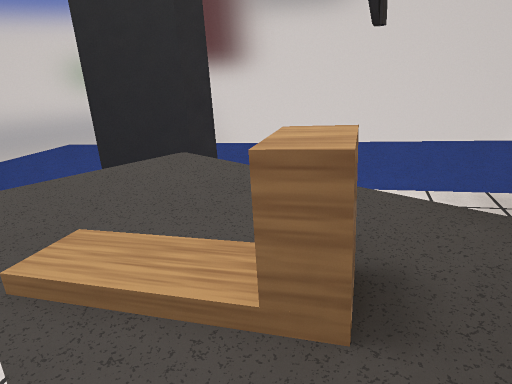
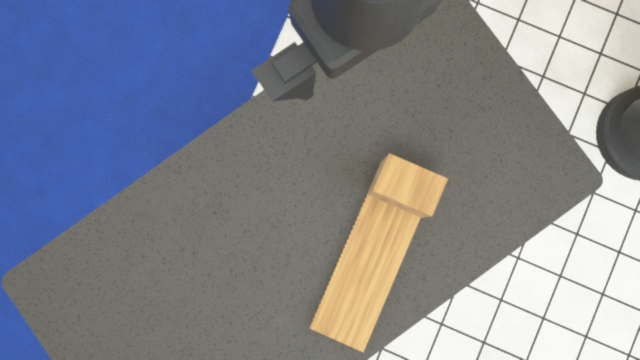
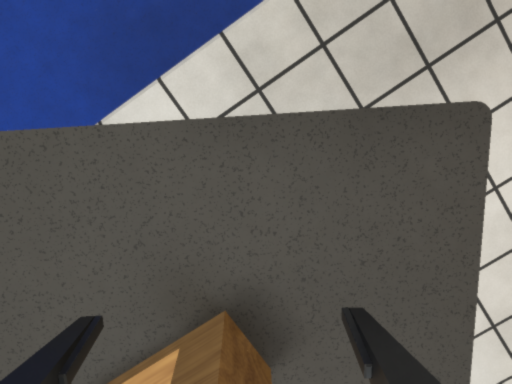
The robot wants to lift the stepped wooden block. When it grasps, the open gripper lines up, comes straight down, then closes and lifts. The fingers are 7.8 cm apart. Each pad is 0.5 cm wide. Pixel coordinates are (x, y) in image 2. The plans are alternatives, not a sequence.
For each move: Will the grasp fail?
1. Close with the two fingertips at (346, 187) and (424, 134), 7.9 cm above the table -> Yes.
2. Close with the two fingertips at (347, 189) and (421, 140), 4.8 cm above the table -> Yes.
